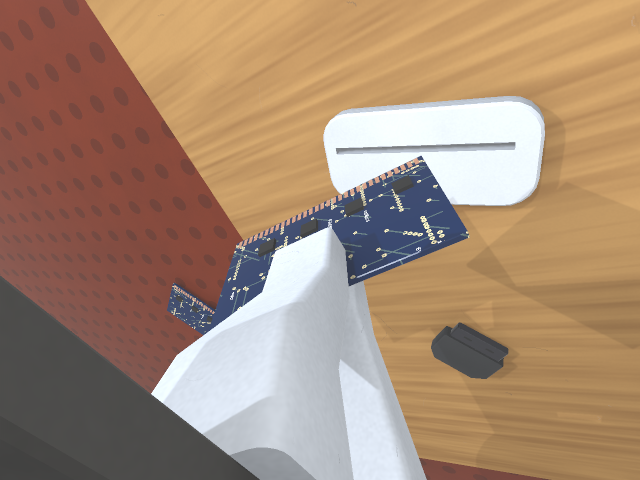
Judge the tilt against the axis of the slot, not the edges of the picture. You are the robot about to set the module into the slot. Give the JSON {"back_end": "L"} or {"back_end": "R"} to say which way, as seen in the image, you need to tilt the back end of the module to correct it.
{"back_end": "L"}
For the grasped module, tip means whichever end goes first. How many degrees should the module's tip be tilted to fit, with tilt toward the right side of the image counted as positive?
23°
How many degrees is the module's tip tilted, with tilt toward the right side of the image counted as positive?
-23°
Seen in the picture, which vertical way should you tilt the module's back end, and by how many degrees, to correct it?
Down, 5°
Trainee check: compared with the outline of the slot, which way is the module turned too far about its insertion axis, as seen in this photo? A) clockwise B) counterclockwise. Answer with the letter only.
B
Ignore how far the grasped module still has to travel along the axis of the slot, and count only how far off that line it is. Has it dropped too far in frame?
Yes
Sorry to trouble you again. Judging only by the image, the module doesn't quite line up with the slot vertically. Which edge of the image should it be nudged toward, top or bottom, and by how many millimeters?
Top, 4 mm
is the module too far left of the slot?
yes
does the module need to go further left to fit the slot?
no
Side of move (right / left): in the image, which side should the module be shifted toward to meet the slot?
Right
